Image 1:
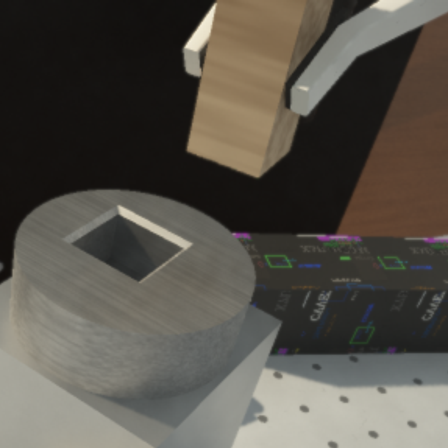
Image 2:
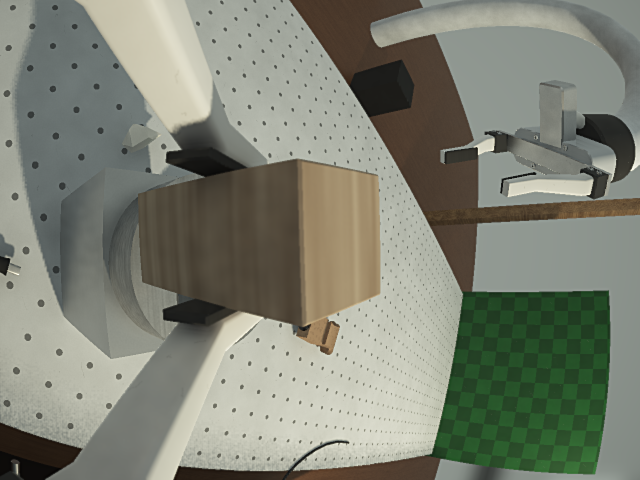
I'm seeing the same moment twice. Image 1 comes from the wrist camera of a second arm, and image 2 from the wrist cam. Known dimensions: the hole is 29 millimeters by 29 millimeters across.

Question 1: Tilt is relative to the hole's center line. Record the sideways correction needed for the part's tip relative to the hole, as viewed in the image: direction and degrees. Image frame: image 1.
Left, 2°
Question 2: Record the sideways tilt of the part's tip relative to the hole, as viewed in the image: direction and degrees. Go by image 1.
Right, 2°
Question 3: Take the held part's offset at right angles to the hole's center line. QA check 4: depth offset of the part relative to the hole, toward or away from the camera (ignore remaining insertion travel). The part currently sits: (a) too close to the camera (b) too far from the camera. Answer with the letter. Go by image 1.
b
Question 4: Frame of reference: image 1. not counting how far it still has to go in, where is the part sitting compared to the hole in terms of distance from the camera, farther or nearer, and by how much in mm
farther, 22.3 mm
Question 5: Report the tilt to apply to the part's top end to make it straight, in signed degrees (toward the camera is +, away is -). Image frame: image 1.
+2°
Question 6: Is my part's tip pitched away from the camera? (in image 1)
No.
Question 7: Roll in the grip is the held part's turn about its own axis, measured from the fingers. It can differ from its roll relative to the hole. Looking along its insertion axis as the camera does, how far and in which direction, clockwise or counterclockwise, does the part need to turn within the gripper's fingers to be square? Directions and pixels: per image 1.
It needs to turn 4° clockwise in the fingers.
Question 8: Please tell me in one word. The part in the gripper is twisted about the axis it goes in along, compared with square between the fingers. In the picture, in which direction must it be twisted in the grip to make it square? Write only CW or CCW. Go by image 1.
CW
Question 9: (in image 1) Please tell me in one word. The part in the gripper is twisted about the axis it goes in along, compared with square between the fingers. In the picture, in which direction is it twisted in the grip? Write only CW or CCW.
CCW
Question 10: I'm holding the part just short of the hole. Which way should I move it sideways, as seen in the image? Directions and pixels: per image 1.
Left.
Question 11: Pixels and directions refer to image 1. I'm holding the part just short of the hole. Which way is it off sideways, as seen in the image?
Right.
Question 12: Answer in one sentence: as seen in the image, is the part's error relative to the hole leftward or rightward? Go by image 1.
Its error is rightward.
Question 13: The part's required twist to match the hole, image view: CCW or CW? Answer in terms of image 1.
CW
